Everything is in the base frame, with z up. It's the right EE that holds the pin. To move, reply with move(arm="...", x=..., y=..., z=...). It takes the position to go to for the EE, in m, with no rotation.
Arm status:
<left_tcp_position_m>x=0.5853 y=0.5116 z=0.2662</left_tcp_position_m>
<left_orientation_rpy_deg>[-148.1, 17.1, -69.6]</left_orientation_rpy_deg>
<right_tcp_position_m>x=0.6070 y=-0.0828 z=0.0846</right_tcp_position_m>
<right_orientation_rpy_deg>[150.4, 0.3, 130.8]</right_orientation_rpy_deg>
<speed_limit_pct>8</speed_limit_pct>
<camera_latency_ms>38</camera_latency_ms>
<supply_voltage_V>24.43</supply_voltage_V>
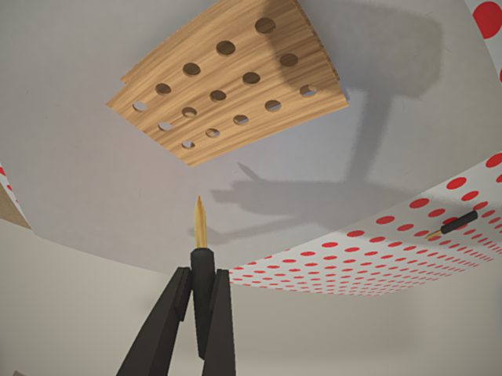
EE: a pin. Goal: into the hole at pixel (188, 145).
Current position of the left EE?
x=0.5853 y=0.5116 z=0.2662
